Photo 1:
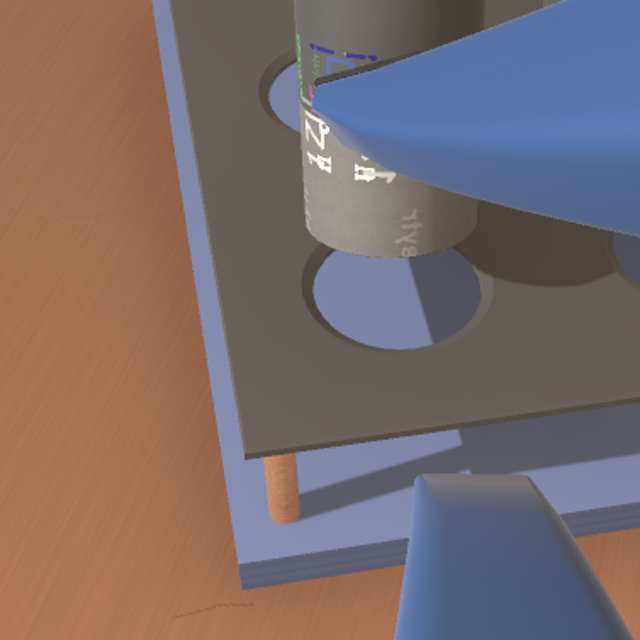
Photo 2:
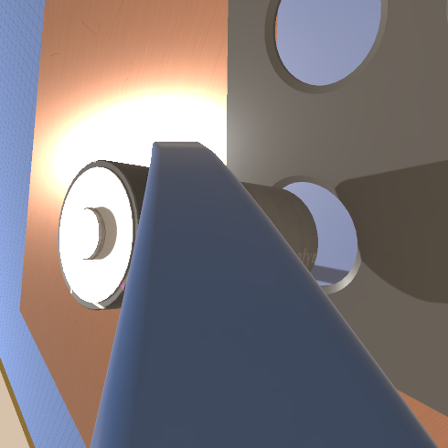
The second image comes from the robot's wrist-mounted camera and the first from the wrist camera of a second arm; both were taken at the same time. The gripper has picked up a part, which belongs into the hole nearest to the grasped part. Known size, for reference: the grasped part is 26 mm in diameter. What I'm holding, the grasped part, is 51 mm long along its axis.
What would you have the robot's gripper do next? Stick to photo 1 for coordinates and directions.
Swing the part's tail end 16° toward the camera, pivoting on its leading end. Move the part 1.3 mm right and 0.9 mm toward the camera. Then push it straight in.
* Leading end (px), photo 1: (391, 220)
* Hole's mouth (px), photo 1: (397, 282)
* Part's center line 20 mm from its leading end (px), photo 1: (390, 89)
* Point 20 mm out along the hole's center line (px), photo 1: (401, 183)
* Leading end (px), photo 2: (269, 241)
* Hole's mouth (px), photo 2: (304, 235)
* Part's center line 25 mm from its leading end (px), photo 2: (194, 238)
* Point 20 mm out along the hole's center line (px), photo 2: (249, 255)
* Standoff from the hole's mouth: 12.0 mm
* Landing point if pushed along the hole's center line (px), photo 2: (301, 229)
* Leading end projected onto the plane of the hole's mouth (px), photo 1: (389, 277)
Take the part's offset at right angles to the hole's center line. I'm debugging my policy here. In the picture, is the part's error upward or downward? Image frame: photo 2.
Upward
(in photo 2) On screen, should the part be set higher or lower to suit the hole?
lower
